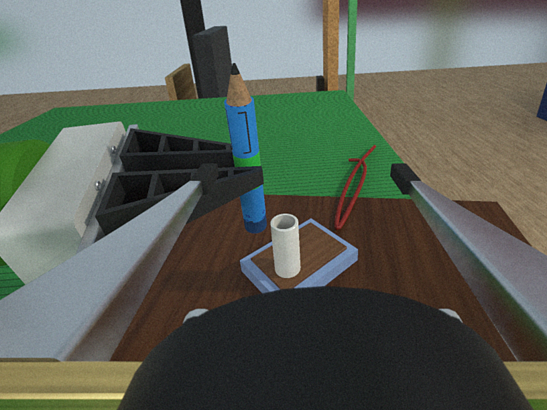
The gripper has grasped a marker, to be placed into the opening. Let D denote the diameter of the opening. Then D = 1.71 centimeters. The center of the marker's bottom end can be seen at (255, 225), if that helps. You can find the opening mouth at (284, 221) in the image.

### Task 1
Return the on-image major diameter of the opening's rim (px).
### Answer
22
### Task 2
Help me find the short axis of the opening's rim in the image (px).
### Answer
14
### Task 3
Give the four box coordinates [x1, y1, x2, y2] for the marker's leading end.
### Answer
[246, 218, 265, 233]
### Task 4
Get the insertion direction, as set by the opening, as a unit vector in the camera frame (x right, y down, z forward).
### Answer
[0.04, 0.90, 0.44]
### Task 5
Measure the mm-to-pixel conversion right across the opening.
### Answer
1.3
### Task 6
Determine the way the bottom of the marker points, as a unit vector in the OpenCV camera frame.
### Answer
[0.02, 0.82, 0.58]
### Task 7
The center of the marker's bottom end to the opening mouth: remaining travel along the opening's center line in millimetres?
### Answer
2.3 mm
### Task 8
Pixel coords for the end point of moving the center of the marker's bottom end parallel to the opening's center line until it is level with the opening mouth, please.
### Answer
(256, 228)
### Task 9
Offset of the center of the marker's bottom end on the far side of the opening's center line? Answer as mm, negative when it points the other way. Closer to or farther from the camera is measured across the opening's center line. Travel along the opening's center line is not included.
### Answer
-3.5
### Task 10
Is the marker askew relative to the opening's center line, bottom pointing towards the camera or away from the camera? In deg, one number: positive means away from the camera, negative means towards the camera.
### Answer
9.3
